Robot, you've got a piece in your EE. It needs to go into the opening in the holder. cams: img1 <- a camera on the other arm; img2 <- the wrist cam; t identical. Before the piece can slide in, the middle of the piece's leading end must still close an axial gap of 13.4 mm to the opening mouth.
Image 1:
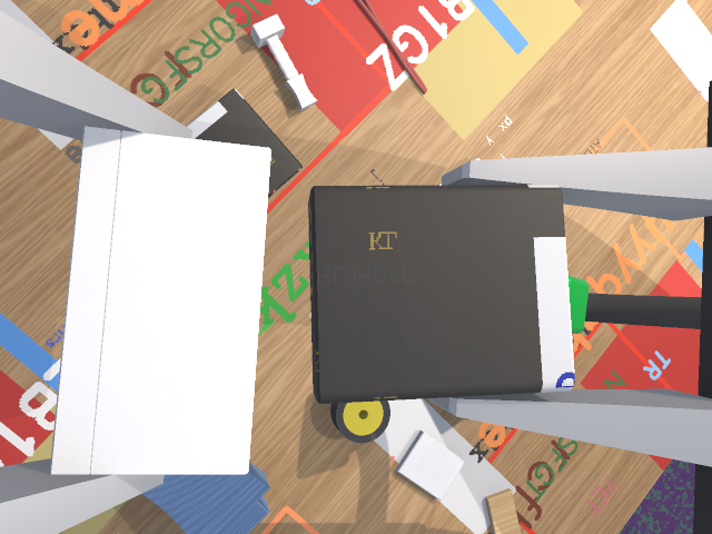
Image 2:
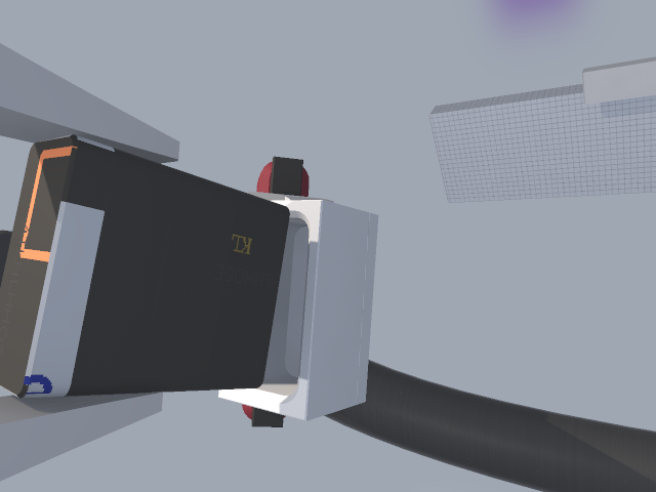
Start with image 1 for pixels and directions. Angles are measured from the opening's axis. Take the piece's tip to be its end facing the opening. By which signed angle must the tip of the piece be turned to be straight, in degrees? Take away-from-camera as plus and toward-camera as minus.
-6°

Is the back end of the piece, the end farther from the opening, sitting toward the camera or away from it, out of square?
Toward the camera
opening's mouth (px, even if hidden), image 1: (256, 307)

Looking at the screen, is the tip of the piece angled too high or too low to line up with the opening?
Too low

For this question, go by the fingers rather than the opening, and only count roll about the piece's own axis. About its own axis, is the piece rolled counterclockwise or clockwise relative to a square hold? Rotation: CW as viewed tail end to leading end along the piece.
clockwise
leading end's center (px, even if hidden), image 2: (252, 292)
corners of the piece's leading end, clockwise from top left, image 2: (243, 208), (290, 208), (262, 387), (215, 372)

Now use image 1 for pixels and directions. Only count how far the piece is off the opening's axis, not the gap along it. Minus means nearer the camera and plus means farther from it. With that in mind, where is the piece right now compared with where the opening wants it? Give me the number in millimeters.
+5.5 mm

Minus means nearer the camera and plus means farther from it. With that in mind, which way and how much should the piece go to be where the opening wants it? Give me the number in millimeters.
-5.5 mm
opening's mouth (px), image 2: (267, 303)
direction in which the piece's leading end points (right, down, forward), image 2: [0.62, 0.17, 0.76]
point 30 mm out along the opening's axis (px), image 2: (193, 304)
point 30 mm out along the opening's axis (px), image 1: (383, 314)
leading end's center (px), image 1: (312, 294)

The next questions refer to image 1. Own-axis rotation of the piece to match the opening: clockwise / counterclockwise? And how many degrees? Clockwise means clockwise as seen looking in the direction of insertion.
counterclockwise, 2°

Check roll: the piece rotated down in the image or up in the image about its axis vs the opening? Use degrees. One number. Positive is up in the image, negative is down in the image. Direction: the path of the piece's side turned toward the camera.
2
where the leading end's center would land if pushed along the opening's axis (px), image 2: (282, 293)
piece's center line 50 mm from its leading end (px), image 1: (510, 289)
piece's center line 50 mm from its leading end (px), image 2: (78, 267)
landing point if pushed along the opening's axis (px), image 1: (256, 291)

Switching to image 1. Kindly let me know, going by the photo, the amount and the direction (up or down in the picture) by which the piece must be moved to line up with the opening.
Down, 3.7 mm

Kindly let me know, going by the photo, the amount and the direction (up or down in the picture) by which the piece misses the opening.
Up, 3.7 mm

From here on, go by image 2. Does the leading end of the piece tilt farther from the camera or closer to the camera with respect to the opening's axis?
closer
